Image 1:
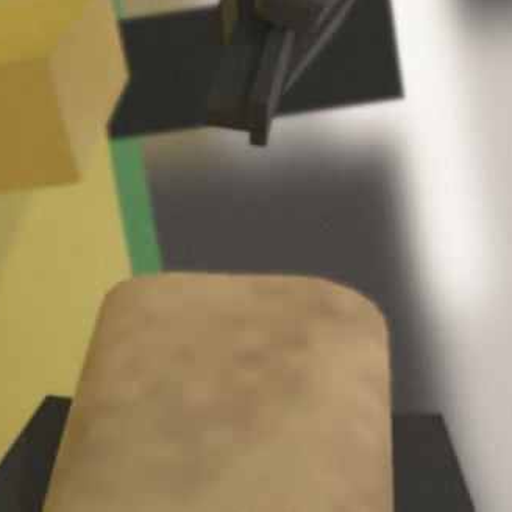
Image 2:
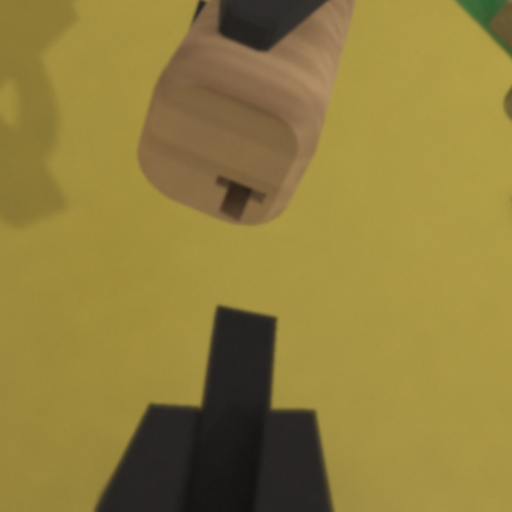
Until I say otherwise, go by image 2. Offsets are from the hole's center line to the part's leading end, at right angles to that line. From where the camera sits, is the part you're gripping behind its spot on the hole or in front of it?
In front
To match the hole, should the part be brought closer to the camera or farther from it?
Farther
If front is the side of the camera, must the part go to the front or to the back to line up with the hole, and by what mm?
To the back, 3.0 mm.
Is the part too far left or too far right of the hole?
right
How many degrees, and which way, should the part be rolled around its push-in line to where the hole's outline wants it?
6° clockwise.
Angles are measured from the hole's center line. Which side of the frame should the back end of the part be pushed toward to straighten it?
Left
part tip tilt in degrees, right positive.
-7
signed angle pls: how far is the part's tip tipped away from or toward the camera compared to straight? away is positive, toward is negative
+5°
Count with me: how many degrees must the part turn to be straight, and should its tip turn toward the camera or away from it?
5 degrees, toward the camera.
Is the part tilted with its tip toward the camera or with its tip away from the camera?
It's tilted 5° with its tip away from the camera.
